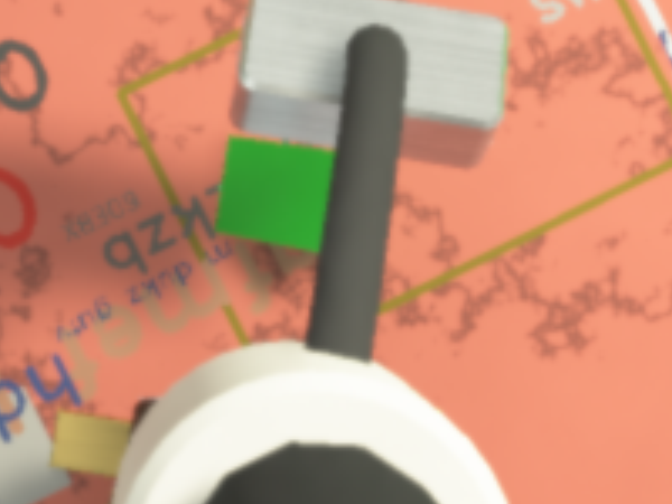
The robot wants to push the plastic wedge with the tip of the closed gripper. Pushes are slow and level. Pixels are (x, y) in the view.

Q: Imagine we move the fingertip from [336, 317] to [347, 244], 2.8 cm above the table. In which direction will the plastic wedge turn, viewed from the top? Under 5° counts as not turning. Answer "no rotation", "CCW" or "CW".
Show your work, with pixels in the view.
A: In the view, it goes mostly up.
The center of mass is at [303, 196]. Projected to the push's height, it's at [308, 198].
The push's line passes right of the center of mass.
Pushing up, right of the center of mass, turns it counterclockwise.
Answer: CCW
